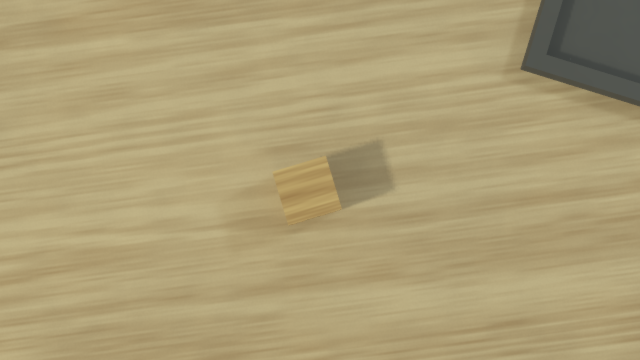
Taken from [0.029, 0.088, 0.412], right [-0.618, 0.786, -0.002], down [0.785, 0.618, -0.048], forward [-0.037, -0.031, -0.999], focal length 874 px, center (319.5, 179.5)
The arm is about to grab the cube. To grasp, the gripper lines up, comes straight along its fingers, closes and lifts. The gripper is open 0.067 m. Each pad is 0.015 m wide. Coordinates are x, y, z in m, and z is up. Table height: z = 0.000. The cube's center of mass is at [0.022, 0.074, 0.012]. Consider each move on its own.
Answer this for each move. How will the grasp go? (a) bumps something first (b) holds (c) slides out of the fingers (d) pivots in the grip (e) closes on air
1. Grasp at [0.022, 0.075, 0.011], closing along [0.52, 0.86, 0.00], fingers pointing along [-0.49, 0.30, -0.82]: b
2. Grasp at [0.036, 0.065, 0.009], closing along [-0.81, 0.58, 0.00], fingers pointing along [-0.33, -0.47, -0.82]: b
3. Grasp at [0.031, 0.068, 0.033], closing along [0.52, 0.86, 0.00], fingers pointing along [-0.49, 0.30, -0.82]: e
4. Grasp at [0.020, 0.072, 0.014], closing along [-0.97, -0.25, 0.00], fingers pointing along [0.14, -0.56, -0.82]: b
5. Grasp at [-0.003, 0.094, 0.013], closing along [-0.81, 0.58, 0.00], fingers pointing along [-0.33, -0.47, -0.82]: a
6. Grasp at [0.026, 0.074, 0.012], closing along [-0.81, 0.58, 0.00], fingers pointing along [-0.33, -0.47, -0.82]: b
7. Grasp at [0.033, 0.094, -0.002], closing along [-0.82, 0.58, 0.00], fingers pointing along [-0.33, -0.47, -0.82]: a
